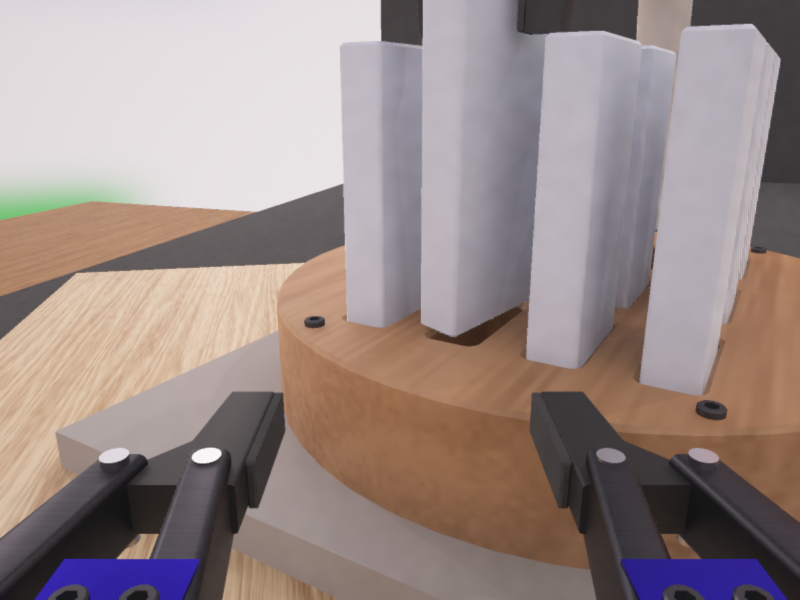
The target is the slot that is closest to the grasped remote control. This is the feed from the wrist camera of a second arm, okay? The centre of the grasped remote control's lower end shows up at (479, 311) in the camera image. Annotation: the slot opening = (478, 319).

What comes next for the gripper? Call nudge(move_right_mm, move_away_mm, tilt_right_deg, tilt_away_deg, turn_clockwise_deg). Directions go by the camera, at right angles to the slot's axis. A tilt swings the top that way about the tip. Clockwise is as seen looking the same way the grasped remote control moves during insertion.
nudge(0.0, -2.3, 0, 5, -14)

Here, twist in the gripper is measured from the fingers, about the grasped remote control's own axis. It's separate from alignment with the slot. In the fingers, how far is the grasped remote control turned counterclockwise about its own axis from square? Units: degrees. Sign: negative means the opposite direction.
-14.1
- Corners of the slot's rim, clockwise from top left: (425, 336), (484, 298), (525, 305), (472, 345)
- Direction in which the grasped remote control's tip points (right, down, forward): [0.00, 0.92, 0.39]
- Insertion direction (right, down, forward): [0.00, 0.95, 0.30]
